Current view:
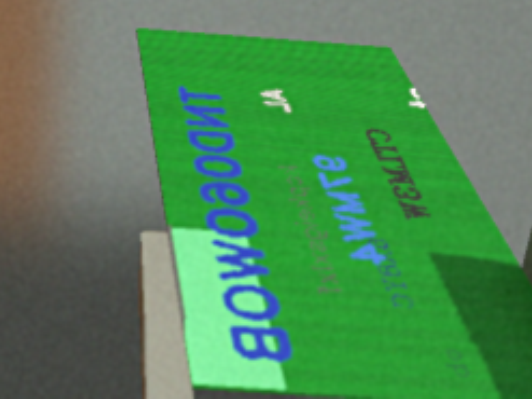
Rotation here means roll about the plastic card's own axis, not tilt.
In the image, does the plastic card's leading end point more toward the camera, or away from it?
away
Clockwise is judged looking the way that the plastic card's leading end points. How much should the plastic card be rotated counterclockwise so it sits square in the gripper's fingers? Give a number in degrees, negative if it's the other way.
5
